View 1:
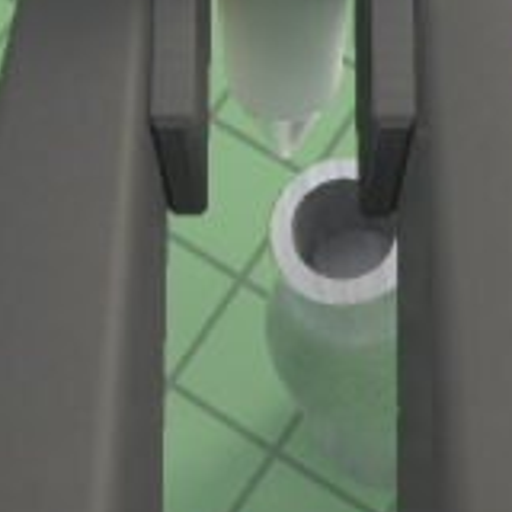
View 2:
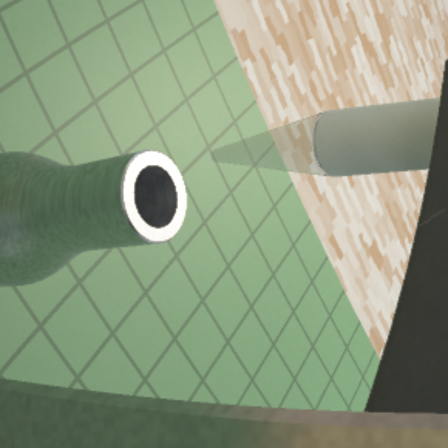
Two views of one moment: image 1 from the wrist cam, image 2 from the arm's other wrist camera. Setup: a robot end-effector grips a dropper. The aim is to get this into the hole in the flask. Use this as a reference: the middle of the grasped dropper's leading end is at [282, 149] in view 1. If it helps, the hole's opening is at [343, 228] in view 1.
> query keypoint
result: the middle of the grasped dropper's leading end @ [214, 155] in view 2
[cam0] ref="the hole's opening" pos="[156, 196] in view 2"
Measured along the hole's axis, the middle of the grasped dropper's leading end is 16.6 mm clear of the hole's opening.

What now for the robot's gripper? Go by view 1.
Swing the dropper's back end 7° to the left, pivoting on its leading end. Move the dropper 3.3 mm to the right and 4.2 mm toward the viewer. Then slide it straight in.
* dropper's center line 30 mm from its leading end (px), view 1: [282, 18]
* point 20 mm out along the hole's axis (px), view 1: [325, 167]
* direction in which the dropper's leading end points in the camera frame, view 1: [0.04, 0.45, 0.89]
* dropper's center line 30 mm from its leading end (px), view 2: [391, 137]
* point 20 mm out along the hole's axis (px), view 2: [244, 182]
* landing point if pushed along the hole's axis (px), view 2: [142, 169]
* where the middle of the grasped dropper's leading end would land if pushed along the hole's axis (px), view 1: [301, 201]
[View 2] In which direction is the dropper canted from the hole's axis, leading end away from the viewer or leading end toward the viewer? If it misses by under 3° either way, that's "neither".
toward
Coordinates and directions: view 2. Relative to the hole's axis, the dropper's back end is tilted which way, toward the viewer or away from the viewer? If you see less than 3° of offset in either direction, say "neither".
away
